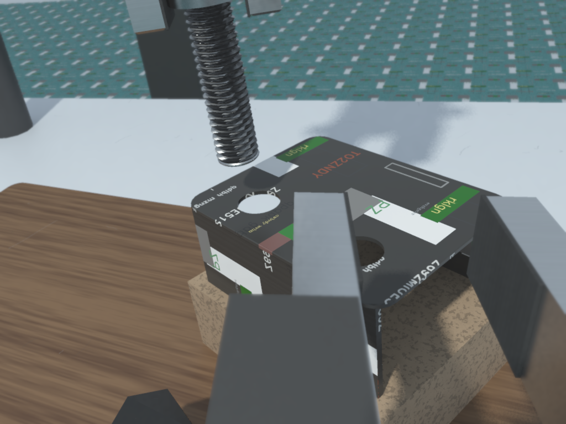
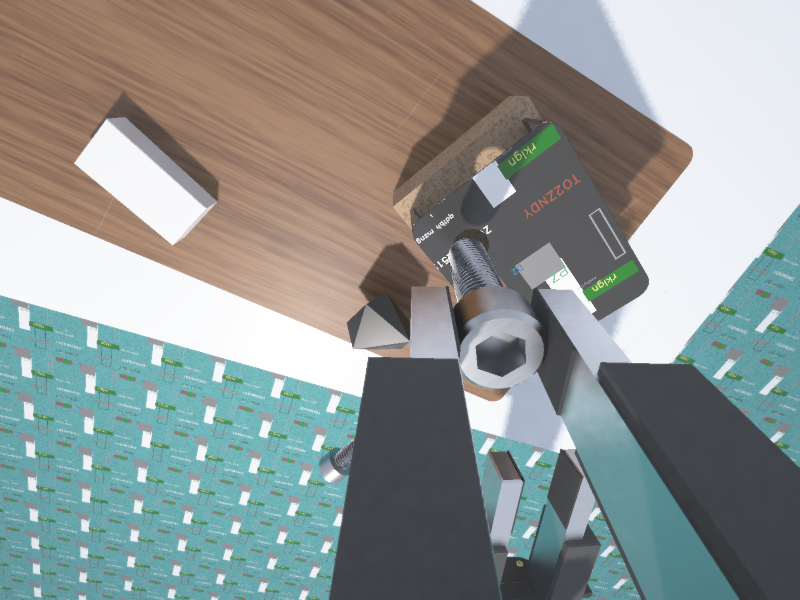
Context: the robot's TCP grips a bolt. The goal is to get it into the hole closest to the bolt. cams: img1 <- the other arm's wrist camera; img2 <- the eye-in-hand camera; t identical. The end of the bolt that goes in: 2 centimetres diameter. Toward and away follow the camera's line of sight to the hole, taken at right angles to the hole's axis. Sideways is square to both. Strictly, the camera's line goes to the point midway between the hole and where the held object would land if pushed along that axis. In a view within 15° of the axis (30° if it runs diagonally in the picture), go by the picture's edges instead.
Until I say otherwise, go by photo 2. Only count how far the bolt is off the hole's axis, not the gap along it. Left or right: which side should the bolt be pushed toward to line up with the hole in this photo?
right
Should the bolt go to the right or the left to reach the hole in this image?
The right
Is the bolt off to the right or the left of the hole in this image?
The left
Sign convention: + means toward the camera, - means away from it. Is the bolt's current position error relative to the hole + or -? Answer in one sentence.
The error is +.
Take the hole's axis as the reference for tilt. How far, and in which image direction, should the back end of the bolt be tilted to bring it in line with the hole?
1.6° to the right
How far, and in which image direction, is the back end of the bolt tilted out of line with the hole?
1.6° to the left
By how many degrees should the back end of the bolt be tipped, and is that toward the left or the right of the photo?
1.6°, toward the right.
